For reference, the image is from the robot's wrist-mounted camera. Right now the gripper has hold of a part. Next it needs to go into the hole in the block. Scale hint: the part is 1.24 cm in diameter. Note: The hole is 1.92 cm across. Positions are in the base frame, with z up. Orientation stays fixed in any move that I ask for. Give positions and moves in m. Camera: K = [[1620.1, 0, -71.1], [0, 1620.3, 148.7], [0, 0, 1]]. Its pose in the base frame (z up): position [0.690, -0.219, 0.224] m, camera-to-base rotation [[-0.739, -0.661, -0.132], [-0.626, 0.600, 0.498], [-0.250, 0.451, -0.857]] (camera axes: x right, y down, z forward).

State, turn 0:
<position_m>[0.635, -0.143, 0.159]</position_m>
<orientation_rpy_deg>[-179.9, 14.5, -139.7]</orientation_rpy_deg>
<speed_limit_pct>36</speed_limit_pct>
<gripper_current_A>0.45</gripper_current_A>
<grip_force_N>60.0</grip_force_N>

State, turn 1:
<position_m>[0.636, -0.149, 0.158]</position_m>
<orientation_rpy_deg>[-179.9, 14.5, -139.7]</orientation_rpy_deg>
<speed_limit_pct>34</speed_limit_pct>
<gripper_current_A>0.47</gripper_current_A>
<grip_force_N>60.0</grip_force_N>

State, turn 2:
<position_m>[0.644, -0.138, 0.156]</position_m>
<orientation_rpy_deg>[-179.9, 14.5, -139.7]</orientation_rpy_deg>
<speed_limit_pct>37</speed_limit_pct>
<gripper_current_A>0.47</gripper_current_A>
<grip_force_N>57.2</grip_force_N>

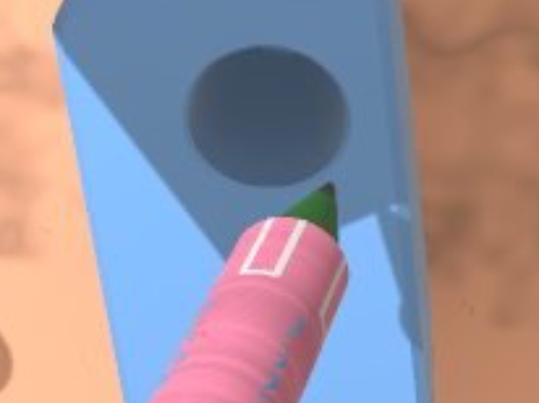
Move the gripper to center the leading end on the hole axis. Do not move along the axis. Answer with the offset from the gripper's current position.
[0.009, 0.003, 0.000]

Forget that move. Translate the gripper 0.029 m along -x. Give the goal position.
[0.615, -0.138, 0.156]

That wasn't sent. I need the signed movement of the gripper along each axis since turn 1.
[0.008, 0.011, -0.002]

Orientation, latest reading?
[-179.9, 14.5, -139.7]
